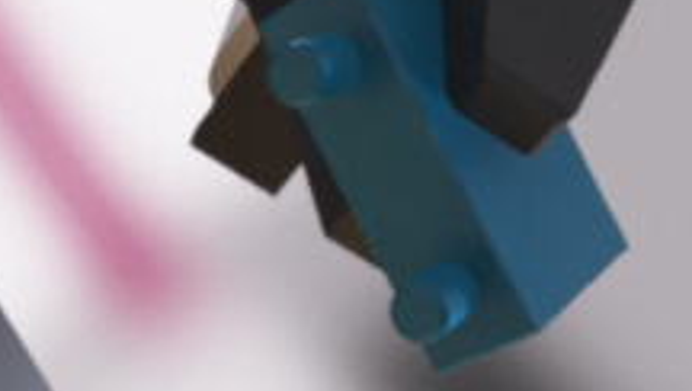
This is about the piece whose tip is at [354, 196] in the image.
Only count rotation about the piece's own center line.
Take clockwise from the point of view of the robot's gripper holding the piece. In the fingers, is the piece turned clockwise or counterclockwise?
Counterclockwise
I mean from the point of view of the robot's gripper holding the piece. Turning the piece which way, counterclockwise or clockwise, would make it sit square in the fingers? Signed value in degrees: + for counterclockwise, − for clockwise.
-17.3
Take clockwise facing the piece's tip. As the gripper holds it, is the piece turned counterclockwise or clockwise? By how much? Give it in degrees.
Clockwise, 17.3°
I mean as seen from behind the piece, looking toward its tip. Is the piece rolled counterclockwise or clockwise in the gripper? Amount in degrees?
Counterclockwise, 17.3°
